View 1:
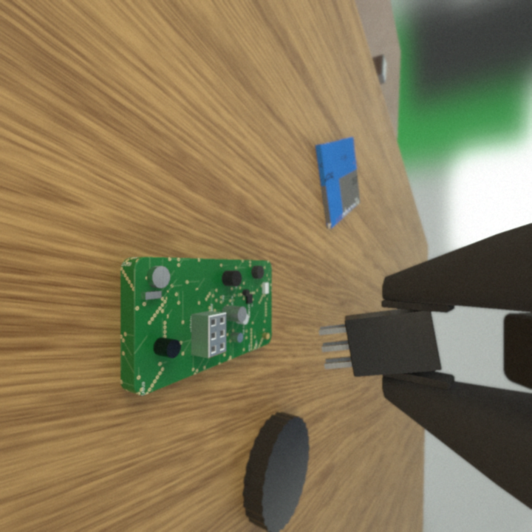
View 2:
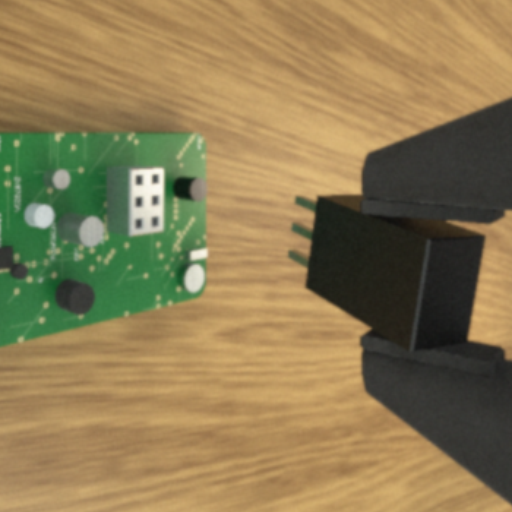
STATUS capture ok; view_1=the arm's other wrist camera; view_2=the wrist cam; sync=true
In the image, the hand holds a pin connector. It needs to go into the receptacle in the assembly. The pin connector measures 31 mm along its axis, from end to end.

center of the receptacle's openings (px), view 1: (218, 334)
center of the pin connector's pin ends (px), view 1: (322, 347)
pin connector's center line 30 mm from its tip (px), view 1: (426, 336)
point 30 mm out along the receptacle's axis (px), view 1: (287, 344)
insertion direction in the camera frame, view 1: [-0.85, 0.00, 0.52]
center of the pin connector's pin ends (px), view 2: (306, 226)
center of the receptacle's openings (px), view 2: (147, 200)
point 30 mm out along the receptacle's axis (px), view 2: (248, 213)
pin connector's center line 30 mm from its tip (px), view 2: (442, 290)
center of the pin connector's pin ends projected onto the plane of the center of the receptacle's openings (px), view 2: (151, 205)
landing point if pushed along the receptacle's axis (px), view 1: (216, 332)
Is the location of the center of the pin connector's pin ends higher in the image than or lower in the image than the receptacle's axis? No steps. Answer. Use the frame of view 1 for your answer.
higher
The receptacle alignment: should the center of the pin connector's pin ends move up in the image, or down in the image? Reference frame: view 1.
down
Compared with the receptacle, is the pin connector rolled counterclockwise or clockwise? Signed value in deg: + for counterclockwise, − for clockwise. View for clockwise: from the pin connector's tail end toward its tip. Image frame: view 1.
0.0
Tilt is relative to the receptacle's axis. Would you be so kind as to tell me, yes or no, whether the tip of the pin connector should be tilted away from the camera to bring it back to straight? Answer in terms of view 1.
Yes
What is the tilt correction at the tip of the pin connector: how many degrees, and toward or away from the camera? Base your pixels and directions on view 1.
14.2° away from the camera
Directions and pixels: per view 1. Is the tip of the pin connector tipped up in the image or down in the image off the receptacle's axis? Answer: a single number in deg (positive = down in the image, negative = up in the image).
13.6
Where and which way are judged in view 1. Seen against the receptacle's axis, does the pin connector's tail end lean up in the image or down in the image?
up
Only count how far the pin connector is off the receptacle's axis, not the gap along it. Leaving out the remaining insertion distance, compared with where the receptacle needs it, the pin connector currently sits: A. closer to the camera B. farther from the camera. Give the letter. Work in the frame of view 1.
A
